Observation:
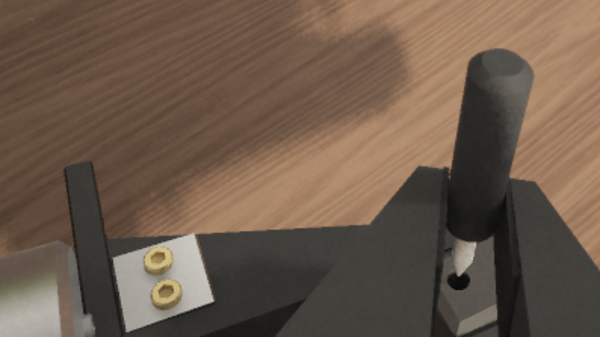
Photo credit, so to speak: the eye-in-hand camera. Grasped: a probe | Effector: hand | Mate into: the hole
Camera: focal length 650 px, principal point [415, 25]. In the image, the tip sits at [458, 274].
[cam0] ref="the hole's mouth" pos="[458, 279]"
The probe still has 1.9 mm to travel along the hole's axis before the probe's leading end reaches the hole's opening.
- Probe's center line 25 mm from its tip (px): [473, 204]
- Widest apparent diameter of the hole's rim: 24 px
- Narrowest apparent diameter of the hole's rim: 21 px
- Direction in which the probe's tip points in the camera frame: [-0.07, 0.78, 0.62]
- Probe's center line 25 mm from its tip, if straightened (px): [472, 204]
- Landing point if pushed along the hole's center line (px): [457, 279]
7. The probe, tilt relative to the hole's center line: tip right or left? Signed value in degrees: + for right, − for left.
0
